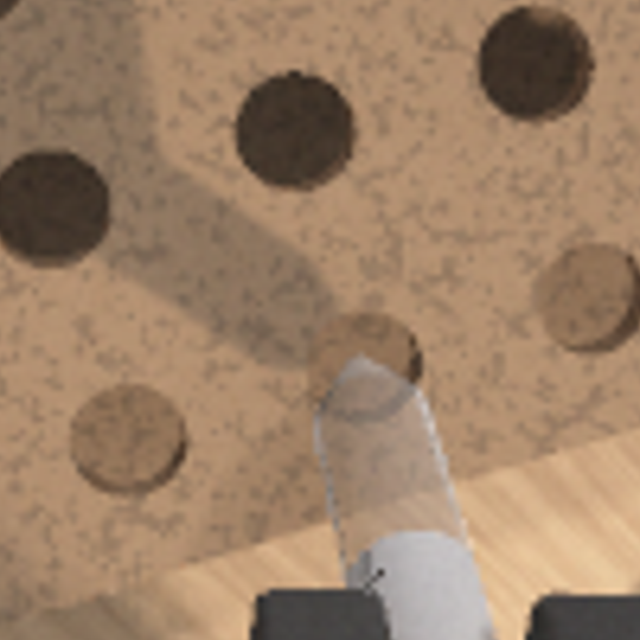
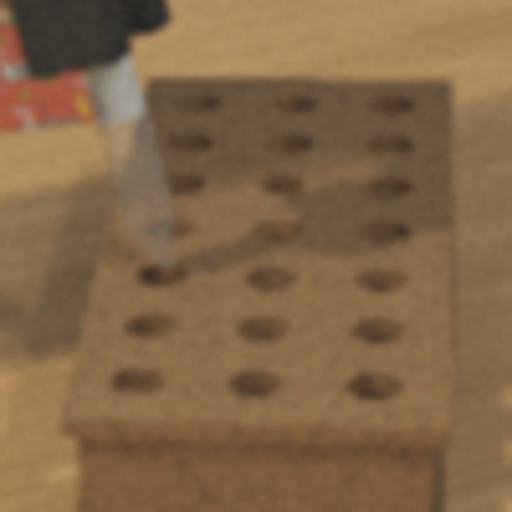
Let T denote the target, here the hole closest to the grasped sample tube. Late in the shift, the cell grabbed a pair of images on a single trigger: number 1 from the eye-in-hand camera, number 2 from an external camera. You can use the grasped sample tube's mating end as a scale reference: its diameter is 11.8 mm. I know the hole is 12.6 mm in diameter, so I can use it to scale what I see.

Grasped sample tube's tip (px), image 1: [358, 368]
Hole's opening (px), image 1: [364, 367]
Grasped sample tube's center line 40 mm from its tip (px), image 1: [417, 607]
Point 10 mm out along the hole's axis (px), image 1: [383, 392]
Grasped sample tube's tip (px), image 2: [164, 267]
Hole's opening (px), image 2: [161, 275]
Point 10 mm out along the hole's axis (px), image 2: [160, 236]
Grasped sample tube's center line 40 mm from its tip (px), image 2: [117, 103]
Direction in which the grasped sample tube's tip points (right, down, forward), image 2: [0.27, 0.83, 0.49]
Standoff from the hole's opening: 2 mm
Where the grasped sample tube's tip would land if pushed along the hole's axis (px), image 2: [164, 274]
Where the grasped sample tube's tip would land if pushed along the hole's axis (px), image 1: [355, 364]
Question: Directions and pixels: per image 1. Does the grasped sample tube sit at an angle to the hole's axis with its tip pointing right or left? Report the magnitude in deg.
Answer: Right, 2 degrees
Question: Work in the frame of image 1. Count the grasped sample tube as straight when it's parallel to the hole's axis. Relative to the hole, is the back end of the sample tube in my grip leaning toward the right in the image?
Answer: No
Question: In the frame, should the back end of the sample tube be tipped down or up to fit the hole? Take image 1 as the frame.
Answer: up
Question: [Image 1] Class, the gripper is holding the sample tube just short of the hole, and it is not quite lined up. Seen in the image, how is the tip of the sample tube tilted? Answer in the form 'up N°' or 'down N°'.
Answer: up 17°
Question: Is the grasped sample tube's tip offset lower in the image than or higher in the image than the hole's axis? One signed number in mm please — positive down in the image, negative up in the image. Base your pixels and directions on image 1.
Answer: 0
